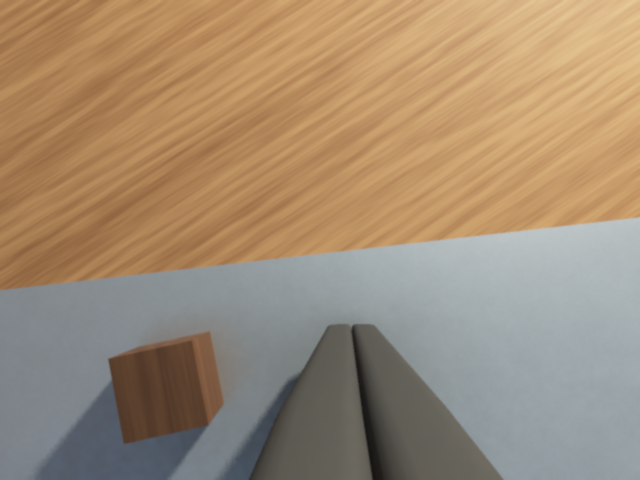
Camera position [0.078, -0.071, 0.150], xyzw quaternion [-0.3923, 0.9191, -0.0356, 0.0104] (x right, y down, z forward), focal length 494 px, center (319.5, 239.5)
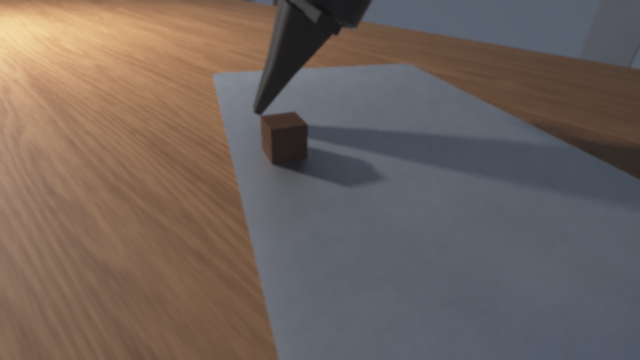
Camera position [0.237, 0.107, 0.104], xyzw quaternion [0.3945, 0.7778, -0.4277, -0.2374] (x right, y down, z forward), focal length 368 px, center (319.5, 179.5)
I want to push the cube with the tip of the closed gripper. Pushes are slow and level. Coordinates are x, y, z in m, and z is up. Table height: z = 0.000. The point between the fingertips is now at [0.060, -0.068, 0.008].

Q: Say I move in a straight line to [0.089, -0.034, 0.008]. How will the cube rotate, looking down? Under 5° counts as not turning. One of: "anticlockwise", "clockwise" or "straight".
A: anticlockwise
